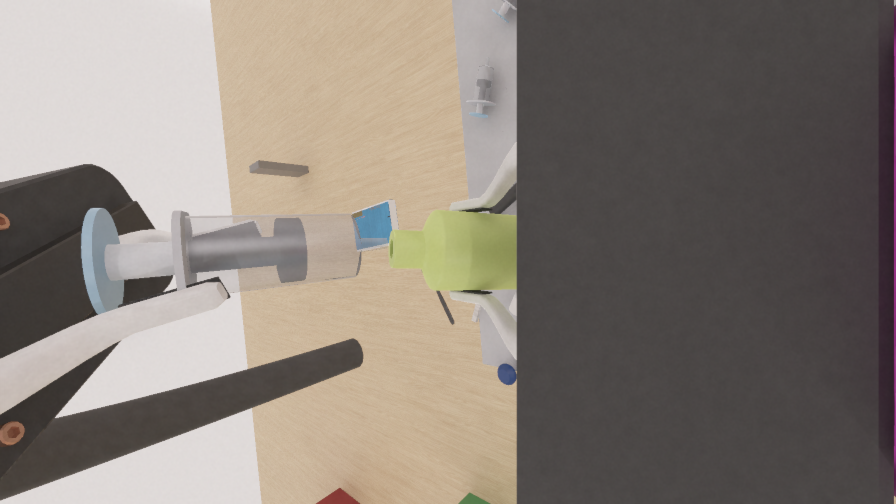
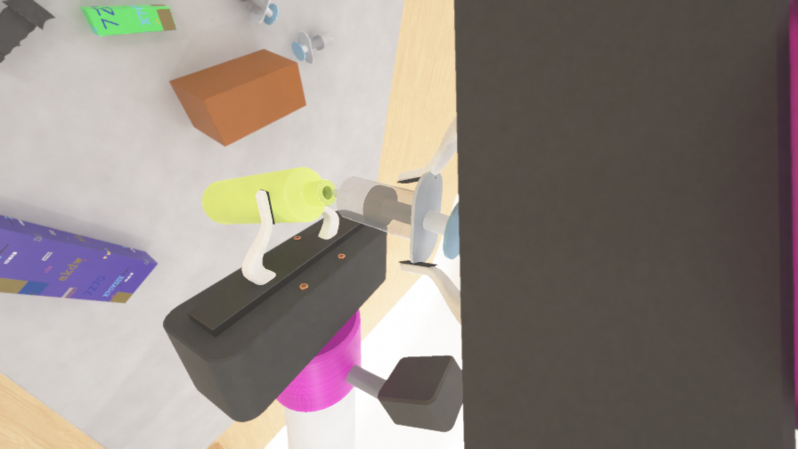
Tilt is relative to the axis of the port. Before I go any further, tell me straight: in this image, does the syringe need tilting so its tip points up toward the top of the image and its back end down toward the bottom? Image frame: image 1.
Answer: No
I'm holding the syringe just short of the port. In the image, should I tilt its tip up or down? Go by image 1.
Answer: Down
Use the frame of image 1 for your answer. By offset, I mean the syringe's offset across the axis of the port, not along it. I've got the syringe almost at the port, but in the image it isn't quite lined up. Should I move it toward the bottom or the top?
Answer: bottom
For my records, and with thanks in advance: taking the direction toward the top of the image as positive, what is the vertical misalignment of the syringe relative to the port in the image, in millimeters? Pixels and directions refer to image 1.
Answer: +1.9 mm
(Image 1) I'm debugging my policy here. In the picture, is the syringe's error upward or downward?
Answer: Upward
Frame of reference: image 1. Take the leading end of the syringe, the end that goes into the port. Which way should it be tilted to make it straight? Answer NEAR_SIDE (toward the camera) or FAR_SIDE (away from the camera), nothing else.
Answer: NEAR_SIDE
